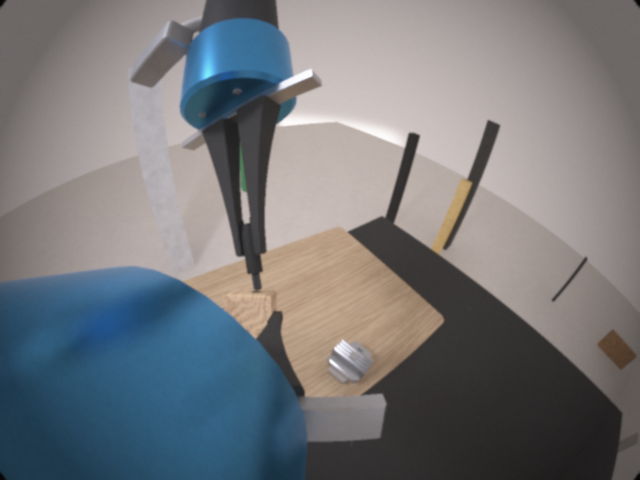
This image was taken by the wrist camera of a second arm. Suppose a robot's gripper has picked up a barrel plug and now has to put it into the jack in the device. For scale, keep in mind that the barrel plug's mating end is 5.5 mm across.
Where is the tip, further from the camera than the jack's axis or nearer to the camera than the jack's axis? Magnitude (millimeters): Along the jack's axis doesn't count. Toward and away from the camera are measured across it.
Hard to tell from this view: somewhere between 12 mm nearer and 3 mm further. A closer look or another angle would help.
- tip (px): [258, 289]
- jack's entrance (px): [256, 291]
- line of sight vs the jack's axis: 79°
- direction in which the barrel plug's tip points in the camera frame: [0.14, 0.99, 0.00]
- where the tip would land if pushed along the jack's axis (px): [258, 292]
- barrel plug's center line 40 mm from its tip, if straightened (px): [257, 226]
